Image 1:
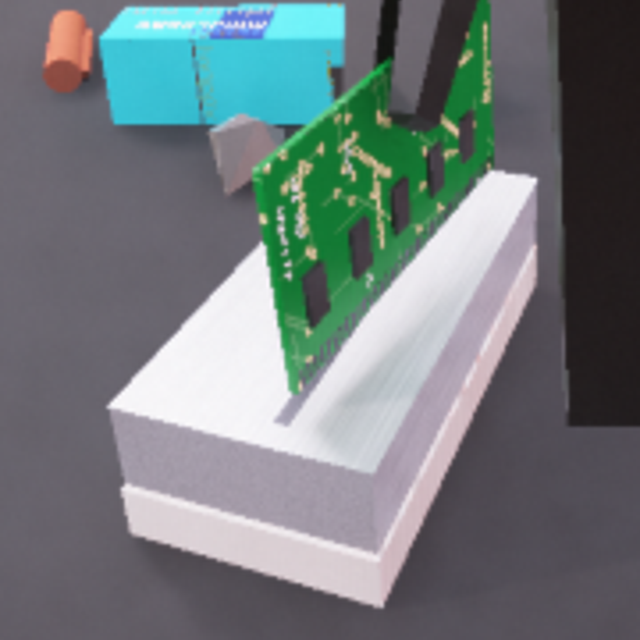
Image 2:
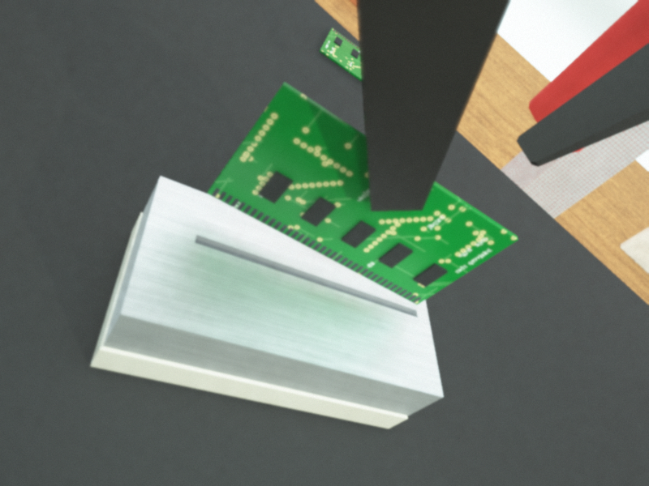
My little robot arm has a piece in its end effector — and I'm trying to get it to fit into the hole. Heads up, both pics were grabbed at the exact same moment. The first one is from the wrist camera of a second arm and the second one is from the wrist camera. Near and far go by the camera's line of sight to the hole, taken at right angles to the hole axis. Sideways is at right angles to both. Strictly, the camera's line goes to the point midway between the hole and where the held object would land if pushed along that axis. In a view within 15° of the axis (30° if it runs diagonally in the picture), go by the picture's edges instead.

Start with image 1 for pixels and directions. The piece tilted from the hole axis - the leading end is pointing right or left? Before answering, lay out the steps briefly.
Leading end at (407, 263)
30 mm back along its center line: (395, 123)
If it were straight, that would be at (403, 119)
The difference has a component of 8.0 px left
At about 5.74 px/mm, that's 8.0 / 5.74 = 1.4 mm
Its rear end leans asin(1.4 / 30) = 3° that way, so its leading end points right
Answer: right

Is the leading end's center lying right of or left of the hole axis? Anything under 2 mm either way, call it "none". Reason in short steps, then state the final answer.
Leading end at (407, 263), hole at (375, 290)
Gap along the axis ≈ 5.9 mm
Pushed straight in, it lands at (407, 289)
Its miss has a component of 32.6 px right
Scale that way ≈ 5.23 px/mm
Offset = 32.6 / 5.23 = 6.2 mm
Answer: right

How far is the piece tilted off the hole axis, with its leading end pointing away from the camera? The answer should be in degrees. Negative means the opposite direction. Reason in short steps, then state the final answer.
If it were straight, the piece would be seen about 57° from end-on
It's seen about 55° from end-on
Its rear end leans 57 - 55 = 2° towards the camera, so its leading end points away from the camera
Answer: 2

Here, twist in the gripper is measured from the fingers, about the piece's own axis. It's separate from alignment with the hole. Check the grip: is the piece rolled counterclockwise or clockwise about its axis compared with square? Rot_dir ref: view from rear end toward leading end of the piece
clockwise

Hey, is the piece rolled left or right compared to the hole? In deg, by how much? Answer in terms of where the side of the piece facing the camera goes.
left, 7°

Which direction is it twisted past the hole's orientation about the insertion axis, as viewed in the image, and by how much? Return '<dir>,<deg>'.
clockwise,7
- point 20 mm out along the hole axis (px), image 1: (371, 199)
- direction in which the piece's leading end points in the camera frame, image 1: [0.05, 0.86, 0.51]
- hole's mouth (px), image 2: (318, 280)
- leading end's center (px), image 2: (321, 253)
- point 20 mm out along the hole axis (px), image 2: (354, 244)
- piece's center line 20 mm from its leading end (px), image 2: (361, 216)
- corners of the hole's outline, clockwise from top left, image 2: (197, 234), (415, 309), (417, 317), (196, 243)
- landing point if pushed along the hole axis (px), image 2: (312, 263)

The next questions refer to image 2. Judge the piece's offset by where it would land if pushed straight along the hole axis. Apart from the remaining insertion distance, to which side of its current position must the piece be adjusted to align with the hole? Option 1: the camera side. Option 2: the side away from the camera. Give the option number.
1

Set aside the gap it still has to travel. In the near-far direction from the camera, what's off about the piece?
It's too far from the camera.
